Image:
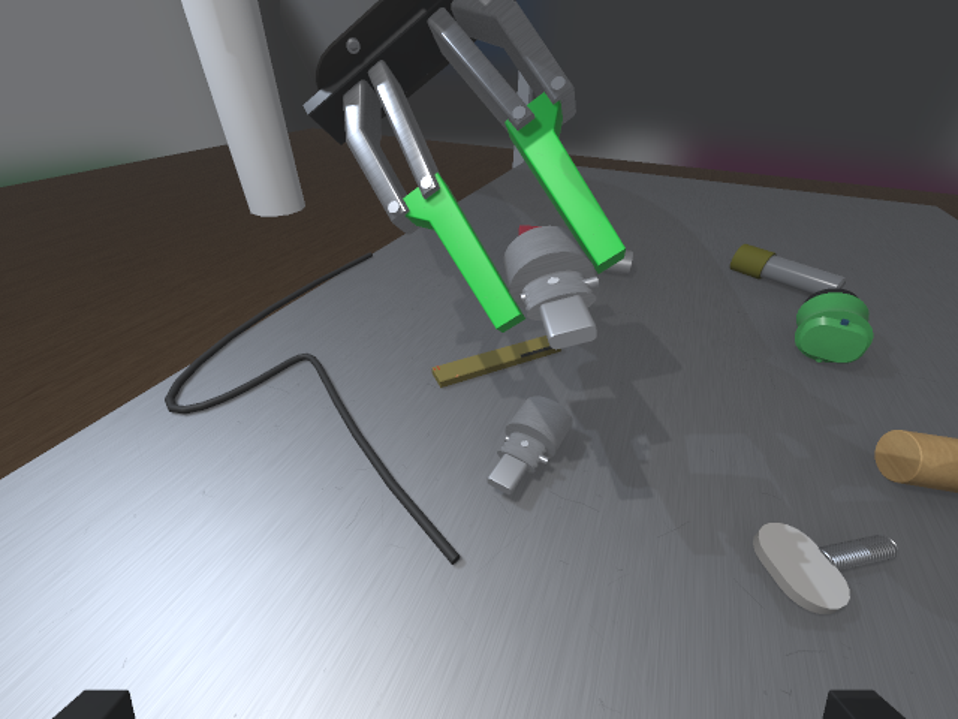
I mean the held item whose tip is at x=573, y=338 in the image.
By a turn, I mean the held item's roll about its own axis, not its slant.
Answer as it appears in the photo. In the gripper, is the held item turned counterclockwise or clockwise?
clockwise

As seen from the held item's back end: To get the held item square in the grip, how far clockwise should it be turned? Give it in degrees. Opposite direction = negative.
+17

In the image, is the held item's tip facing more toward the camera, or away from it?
toward
